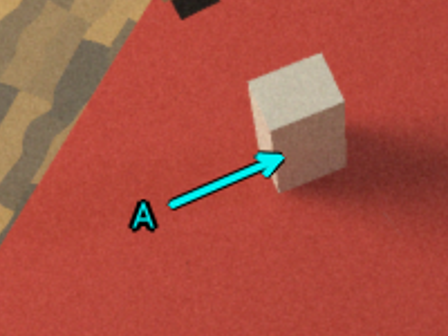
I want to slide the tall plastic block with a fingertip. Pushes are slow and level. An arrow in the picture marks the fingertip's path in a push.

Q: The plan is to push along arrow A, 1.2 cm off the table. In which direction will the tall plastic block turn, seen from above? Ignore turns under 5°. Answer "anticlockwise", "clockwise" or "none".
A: none
